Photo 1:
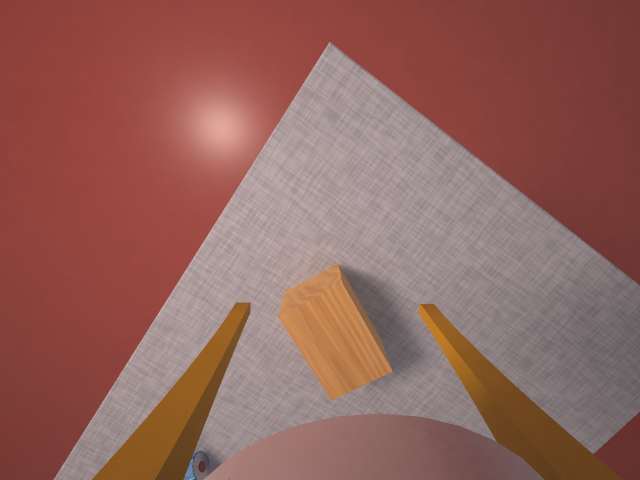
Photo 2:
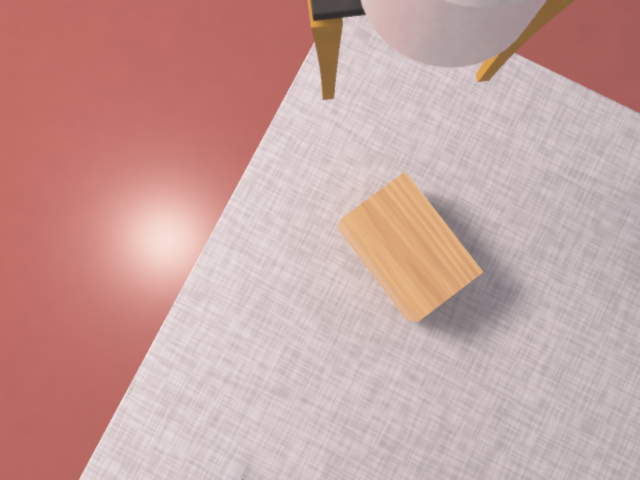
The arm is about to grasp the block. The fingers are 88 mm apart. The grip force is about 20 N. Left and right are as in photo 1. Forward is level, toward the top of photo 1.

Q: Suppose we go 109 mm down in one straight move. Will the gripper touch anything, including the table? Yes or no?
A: No
